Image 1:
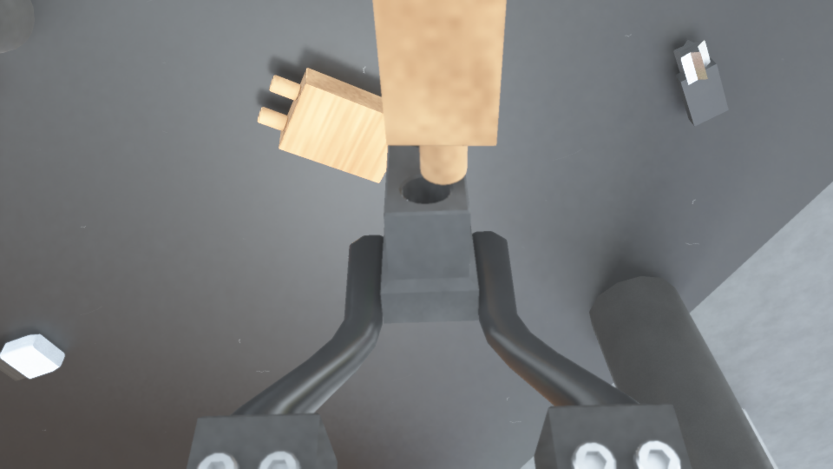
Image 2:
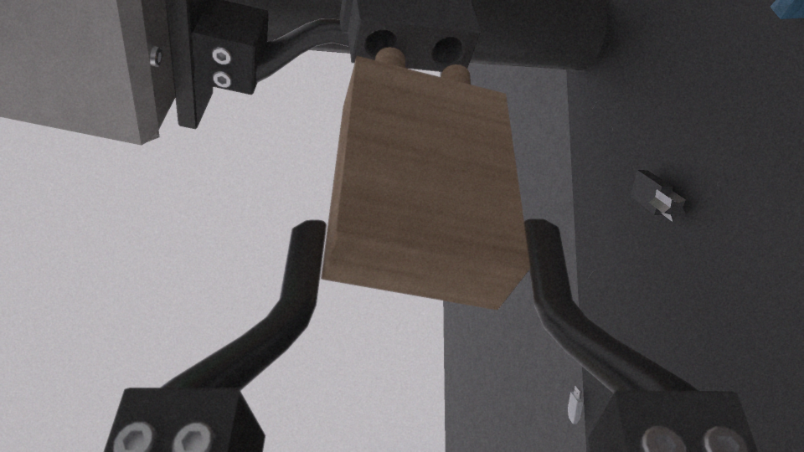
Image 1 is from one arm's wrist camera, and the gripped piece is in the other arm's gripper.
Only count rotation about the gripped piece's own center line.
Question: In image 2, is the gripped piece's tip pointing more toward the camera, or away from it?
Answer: away
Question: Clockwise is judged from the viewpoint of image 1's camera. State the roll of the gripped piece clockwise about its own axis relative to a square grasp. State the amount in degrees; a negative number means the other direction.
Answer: 18
